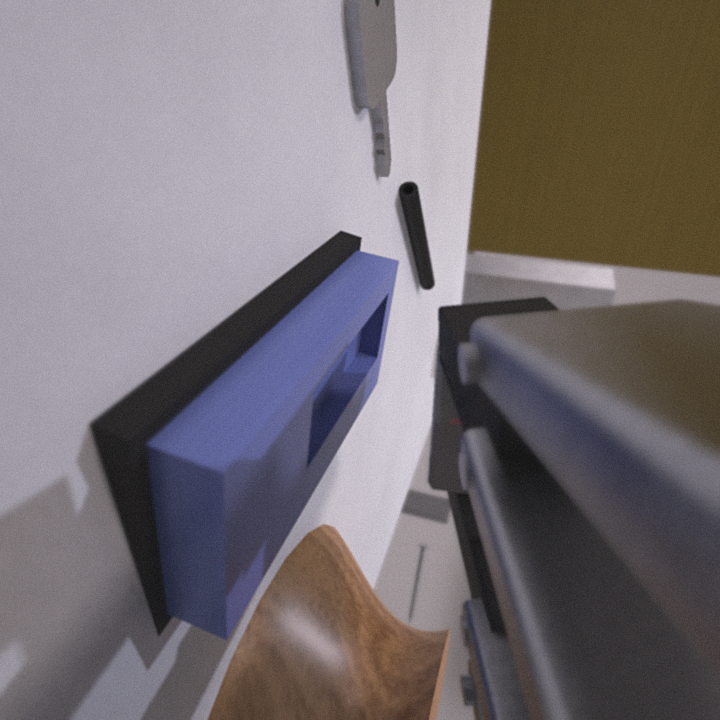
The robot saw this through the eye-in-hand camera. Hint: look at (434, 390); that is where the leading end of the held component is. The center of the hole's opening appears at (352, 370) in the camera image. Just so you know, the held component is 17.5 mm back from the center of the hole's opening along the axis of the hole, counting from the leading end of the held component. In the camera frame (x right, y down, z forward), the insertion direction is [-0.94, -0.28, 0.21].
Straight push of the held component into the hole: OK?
Not yet. Tilt the held component's tail end 11° toward the bottom of the picture and 5° toward the viewer, pivoting on its leading end. Move the held component 2 mm toward the viewer. Then push it straight in.
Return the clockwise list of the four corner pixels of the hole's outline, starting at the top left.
(388, 292), (377, 357), (306, 470), (313, 390)
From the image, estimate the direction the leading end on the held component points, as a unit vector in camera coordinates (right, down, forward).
[-0.99, -0.09, 0.13]
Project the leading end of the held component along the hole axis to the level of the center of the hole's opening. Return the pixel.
(355, 366)
